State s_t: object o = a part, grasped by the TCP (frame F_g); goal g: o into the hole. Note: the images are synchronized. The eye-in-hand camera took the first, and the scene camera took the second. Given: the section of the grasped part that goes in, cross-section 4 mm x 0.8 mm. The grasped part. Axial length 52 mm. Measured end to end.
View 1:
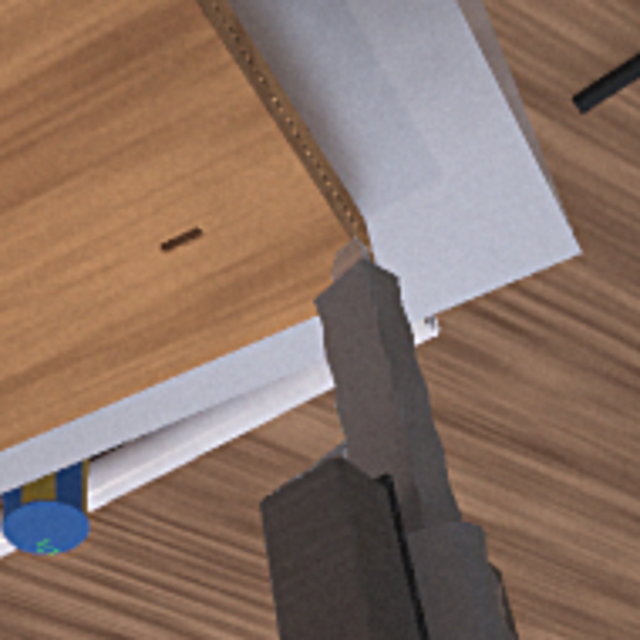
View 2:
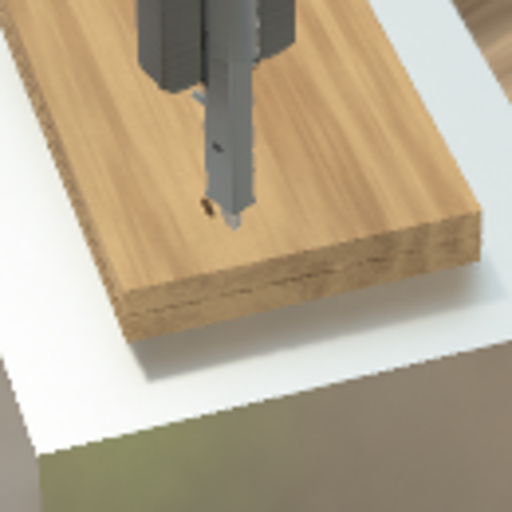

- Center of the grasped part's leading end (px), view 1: (345, 246)
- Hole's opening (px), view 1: (181, 241)
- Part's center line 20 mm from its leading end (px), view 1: (387, 424)
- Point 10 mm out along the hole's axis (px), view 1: (190, 317)
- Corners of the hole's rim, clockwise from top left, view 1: (158, 246), (198, 228), (204, 235), (164, 254)
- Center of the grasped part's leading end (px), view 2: (231, 226)
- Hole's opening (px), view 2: (208, 206)
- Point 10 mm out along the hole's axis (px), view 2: (206, 154)
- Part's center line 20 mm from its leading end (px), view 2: (228, 116)
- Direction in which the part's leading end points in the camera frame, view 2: [-0.06, 0.78, 0.62]
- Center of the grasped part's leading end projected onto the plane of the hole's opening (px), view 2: (232, 274)
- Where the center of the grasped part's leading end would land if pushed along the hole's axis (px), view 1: (329, 178)
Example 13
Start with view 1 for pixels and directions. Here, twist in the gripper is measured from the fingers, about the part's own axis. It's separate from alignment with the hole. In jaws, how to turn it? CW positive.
+10°
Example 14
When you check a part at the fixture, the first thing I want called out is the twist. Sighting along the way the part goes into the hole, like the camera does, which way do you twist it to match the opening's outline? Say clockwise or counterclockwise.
clockwise
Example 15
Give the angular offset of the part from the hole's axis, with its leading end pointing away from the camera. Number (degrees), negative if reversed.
0
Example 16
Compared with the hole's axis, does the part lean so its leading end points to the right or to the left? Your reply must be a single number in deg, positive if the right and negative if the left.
0
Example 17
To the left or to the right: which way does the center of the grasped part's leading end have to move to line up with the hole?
Left
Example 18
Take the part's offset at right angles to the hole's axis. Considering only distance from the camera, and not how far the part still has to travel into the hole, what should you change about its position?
Move it farther from the camera
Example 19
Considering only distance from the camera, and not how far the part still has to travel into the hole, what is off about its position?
It is too close to the camera
